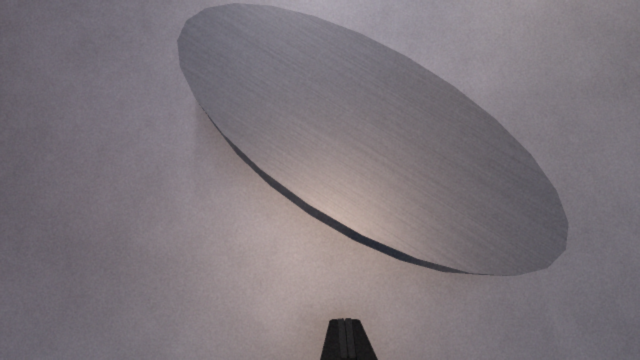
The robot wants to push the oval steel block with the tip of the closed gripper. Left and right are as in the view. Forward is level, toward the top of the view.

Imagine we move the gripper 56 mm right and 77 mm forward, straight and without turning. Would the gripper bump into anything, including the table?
Yes.

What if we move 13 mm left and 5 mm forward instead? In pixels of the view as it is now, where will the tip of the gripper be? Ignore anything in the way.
(308, 310)

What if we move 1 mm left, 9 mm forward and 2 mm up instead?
(341, 298)
